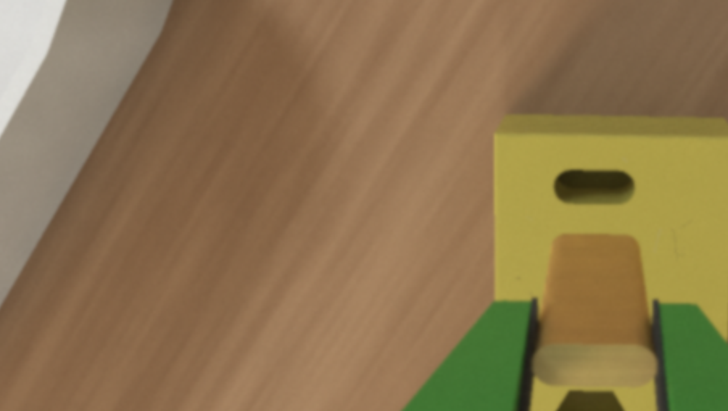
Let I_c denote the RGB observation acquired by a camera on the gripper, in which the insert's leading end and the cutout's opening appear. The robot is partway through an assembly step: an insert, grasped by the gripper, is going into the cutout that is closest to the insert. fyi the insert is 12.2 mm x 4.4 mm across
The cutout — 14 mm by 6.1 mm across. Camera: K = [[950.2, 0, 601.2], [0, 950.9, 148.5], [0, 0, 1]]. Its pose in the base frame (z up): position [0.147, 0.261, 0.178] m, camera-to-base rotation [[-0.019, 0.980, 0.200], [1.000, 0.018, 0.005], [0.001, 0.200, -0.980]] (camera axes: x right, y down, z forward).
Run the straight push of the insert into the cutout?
Yes. It's lined up and straight, so push it straight in.
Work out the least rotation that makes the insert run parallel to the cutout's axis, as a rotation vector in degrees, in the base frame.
[0, 0, 0]
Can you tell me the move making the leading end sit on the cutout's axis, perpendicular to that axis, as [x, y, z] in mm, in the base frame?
[-0.6, -0.4, 0.0]
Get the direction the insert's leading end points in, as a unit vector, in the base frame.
[0.00, 0.00, -1.00]
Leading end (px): (595, 249)
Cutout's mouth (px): (594, 187)
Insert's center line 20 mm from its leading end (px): (595, 301)
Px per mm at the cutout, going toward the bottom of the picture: 5.7
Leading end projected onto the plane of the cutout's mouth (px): (596, 190)
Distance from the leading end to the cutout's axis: 0.7 mm
